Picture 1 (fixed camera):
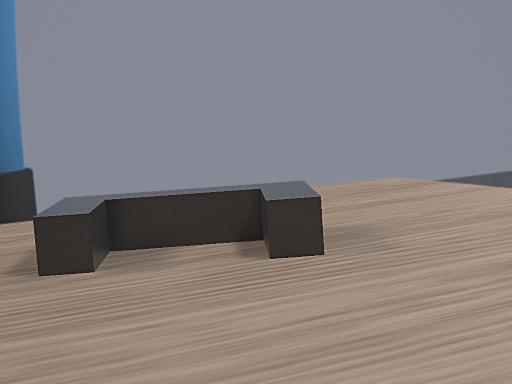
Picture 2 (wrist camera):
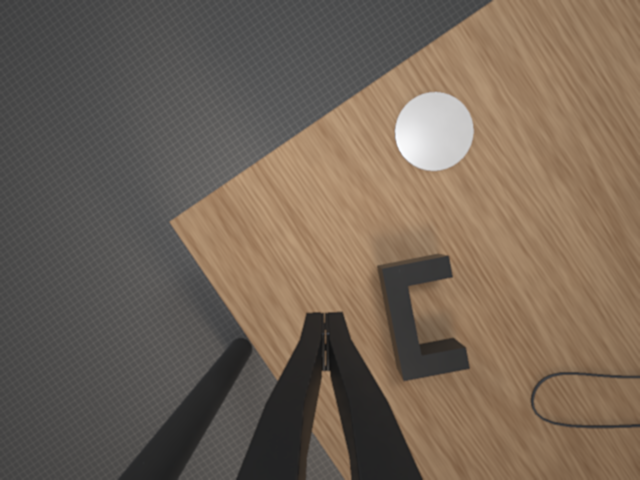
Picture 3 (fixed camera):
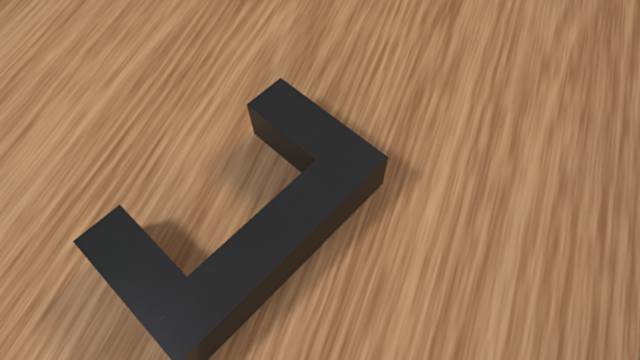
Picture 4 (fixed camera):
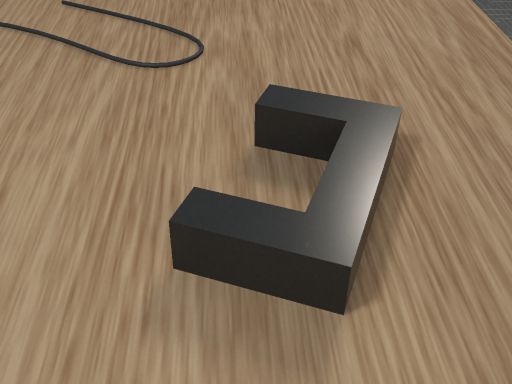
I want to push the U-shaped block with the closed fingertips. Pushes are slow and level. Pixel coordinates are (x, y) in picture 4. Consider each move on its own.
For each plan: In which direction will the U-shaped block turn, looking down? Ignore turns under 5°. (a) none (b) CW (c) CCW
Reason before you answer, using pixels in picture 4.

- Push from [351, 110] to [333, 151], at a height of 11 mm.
Center of mass: [317, 183]
The line of the push goes through the center of mass.
That leaves almost no lever to turn it.
Answer: a

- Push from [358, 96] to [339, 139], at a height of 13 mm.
Center of mass: [317, 183]
The line of the push goes through the center of mass.
That leaves almost no lever to turn it.
Answer: a
